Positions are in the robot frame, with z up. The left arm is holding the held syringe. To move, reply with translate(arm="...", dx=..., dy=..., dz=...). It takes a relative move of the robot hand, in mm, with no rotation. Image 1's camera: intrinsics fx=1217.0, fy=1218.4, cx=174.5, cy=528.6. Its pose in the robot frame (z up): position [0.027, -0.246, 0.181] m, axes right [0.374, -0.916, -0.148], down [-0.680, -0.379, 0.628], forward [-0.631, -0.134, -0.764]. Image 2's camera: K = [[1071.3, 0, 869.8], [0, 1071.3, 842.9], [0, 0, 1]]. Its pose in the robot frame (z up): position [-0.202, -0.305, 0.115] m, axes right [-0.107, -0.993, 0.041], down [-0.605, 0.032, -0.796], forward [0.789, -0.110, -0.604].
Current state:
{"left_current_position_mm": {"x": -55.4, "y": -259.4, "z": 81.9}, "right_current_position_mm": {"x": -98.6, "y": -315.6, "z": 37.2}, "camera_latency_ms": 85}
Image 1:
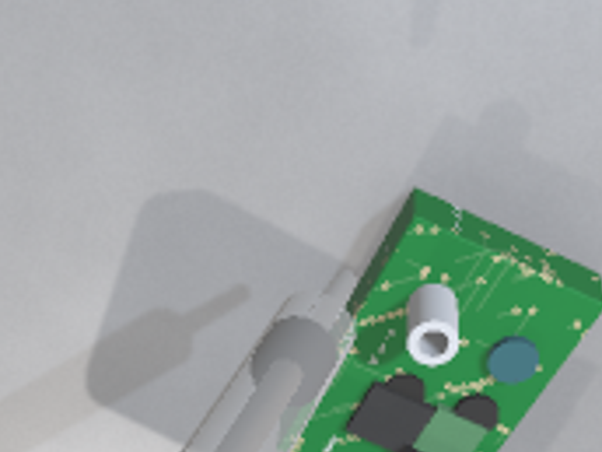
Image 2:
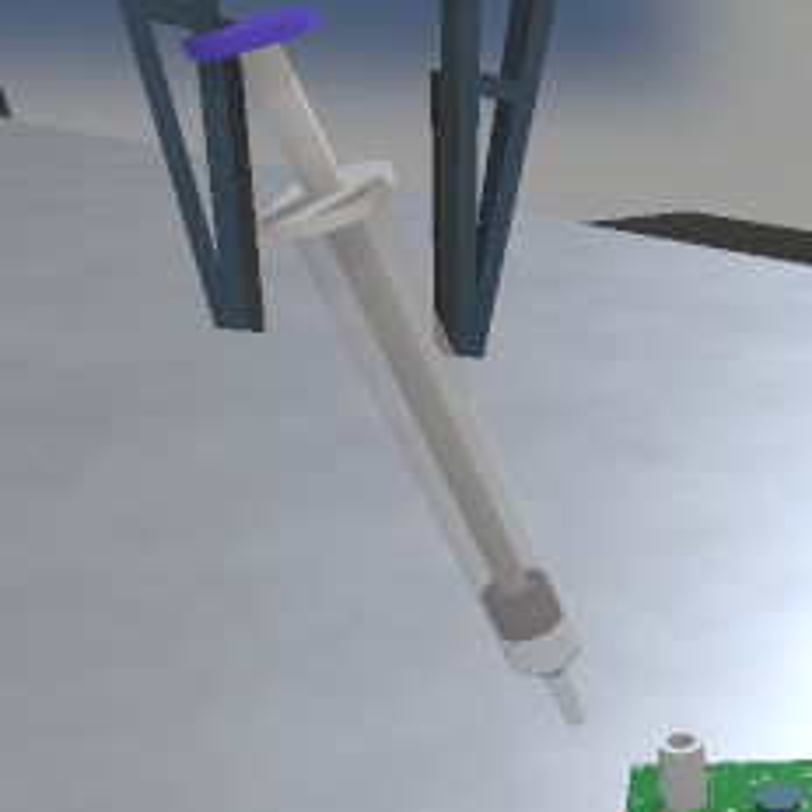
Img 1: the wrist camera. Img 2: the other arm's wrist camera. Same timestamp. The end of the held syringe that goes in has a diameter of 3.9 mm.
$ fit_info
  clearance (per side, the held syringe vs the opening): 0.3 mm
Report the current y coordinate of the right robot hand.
-315.6

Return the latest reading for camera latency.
85 ms

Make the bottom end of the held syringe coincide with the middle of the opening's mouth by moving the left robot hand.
translate(arm="left", dx=-4.3, dy=-16.4, dz=-1.6)
